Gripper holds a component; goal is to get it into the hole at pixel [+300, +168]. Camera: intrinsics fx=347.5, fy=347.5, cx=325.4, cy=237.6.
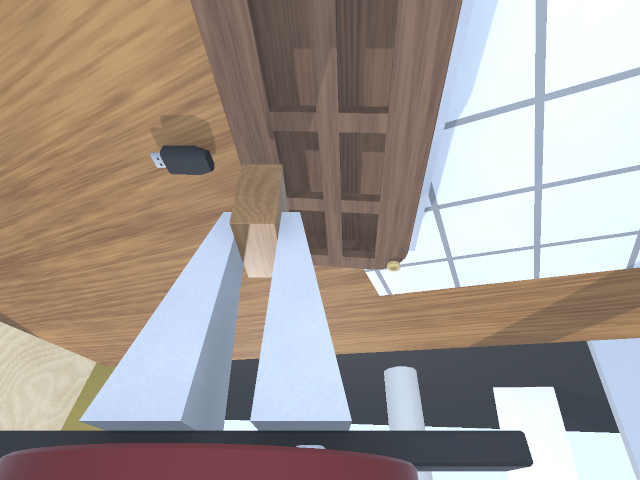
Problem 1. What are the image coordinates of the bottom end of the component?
[268, 195]

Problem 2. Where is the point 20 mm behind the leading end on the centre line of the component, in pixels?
[261, 242]

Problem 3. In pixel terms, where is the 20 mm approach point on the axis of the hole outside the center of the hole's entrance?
[290, 208]

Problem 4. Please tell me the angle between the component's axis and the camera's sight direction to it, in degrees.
46°

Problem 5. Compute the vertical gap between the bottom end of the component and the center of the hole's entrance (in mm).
13.5 mm

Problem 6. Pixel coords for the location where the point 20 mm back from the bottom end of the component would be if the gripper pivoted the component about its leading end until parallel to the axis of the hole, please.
[253, 241]

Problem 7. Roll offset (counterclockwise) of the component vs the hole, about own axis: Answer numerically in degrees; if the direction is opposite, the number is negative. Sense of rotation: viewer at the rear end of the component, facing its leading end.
-3

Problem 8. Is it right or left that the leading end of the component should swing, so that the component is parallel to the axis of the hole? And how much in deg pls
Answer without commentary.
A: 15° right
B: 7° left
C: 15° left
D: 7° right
D

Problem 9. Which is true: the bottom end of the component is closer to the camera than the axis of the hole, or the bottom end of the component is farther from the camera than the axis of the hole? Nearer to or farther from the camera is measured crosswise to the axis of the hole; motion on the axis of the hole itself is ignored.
Farther

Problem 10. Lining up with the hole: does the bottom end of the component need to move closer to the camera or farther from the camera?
Closer
